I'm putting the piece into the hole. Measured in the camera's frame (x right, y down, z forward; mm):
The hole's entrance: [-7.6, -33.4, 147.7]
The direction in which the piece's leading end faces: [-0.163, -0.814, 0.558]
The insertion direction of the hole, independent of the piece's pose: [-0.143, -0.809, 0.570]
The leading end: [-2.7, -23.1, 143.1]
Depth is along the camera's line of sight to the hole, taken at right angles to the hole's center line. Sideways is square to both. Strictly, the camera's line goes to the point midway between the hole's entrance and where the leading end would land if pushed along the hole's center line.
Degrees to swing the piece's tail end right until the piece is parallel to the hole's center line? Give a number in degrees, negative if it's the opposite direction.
-1
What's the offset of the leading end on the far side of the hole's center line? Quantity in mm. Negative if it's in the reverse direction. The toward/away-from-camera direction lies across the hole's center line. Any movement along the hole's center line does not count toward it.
2.5
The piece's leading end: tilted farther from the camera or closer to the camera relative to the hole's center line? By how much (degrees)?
1 degree closer
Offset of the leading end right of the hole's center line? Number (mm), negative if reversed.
3.0
